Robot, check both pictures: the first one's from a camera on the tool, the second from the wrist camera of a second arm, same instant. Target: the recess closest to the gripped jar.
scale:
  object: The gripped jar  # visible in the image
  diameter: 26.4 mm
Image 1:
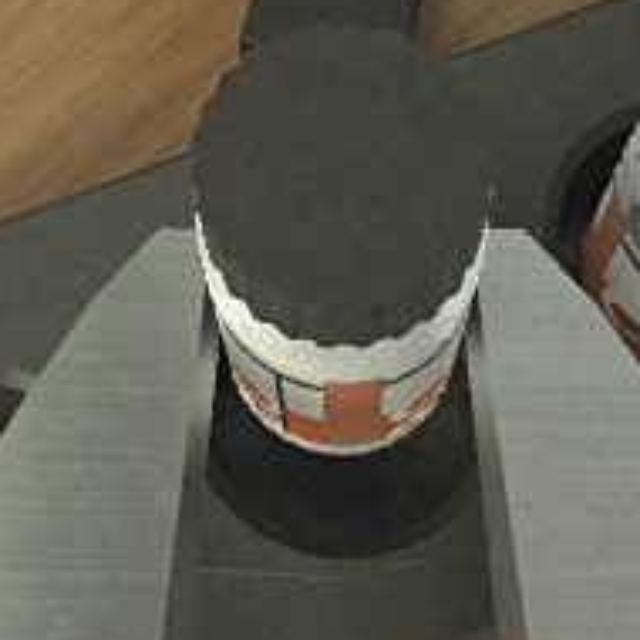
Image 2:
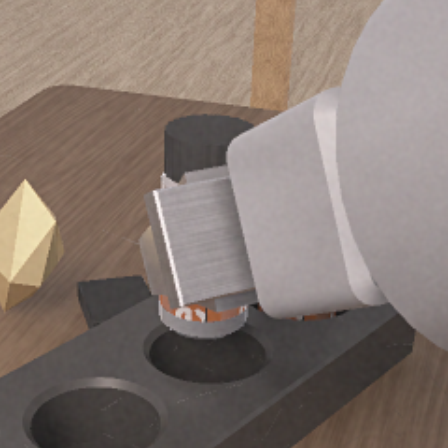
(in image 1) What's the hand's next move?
It's lined up and straight, so slide it straight in.
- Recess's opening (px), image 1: (342, 382)
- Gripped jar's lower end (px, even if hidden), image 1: (340, 340)
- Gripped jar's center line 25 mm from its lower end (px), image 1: (340, 279)
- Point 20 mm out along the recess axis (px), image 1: (342, 341)
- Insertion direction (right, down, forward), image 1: [0.06, 0.49, 0.87]
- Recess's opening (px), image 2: (207, 347)
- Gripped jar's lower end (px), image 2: (203, 320)
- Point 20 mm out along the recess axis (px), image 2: (210, 289)
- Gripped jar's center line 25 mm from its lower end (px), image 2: (206, 245)
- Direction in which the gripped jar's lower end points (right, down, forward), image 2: [-0.02, 0.83, 0.56]
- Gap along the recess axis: 8.1 mm
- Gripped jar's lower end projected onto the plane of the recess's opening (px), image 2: (202, 343)
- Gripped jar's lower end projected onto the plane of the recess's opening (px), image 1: (340, 357)
